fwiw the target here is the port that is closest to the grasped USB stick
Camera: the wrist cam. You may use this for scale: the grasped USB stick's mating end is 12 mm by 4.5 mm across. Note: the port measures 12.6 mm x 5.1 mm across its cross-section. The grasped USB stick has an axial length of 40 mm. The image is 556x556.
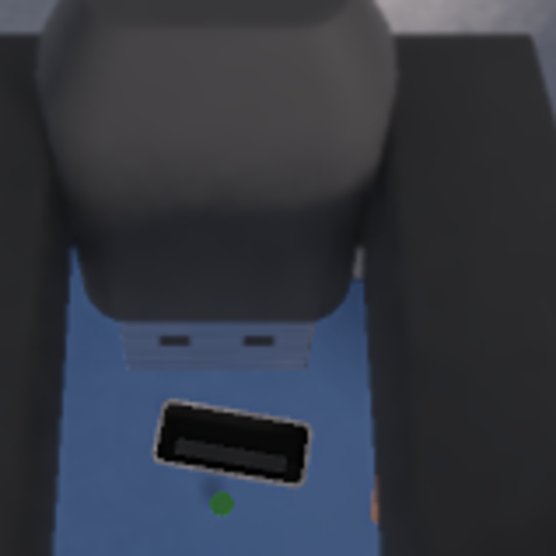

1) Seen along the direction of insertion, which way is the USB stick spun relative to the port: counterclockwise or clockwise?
It's spun counterclockwise.
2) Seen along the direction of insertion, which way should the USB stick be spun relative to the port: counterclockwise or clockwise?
It should be spun clockwise.
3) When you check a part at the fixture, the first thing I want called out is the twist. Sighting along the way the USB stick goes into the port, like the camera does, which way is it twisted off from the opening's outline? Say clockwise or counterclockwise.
counterclockwise
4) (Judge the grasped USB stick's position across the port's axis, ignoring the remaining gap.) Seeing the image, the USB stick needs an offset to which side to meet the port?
The right
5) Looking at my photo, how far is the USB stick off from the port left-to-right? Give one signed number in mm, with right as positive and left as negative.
-1.3 mm
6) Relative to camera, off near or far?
Near
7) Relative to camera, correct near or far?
Far
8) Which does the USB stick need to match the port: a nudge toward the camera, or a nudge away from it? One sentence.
It needs a nudge away from the camera.
